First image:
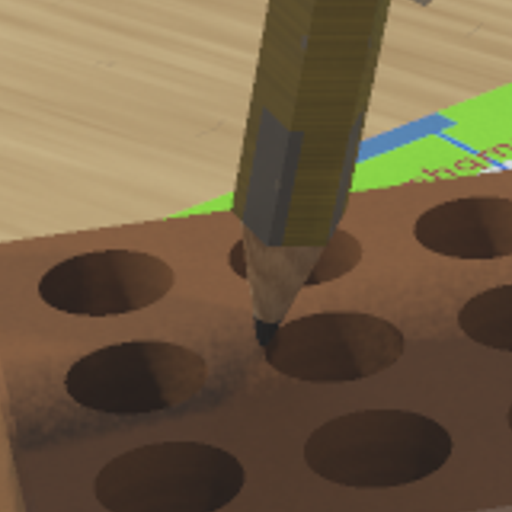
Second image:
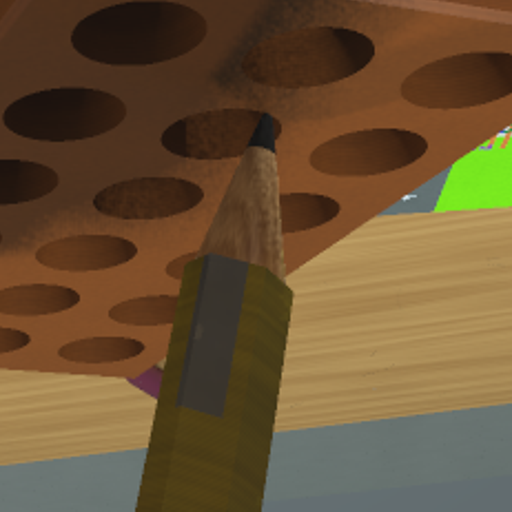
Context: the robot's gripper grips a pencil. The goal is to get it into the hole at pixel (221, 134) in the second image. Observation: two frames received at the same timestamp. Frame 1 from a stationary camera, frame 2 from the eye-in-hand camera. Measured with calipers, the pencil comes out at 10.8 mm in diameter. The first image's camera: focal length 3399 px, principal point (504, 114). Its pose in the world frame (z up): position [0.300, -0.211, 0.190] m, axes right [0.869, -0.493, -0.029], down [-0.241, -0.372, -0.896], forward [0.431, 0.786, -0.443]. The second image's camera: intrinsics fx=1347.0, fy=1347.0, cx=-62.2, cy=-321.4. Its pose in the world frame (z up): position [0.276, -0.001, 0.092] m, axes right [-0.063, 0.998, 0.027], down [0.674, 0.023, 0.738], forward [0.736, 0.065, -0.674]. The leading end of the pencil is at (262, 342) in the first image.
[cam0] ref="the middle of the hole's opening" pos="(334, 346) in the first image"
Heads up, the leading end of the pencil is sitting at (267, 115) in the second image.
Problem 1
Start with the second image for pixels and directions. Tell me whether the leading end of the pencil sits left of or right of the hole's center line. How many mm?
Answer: 5 mm right
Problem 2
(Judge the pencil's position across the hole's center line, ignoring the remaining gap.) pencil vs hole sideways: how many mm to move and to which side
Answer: 5 mm, left
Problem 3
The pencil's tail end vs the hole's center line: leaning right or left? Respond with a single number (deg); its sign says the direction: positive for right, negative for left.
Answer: -20
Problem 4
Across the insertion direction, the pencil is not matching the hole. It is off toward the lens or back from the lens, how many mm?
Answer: Toward the lens, 4 mm.
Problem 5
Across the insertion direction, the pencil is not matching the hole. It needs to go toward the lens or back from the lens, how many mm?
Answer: Back from the lens, 4 mm.
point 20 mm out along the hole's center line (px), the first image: (323, 157)
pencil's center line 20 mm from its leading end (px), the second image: (234, 301)
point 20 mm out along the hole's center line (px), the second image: (254, 325)
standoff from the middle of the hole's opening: 0 mm
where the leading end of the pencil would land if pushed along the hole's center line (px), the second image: (266, 112)
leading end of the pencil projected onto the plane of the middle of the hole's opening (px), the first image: (263, 345)
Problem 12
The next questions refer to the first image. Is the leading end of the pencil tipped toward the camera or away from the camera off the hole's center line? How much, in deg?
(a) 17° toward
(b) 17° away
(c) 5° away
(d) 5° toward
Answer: b
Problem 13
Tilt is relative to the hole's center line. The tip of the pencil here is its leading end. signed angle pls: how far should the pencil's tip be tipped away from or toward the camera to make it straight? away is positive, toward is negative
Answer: -17°
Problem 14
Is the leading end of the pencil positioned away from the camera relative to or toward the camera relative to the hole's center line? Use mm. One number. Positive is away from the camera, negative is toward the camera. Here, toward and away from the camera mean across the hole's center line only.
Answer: 1
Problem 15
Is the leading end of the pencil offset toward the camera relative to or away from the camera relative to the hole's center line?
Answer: away
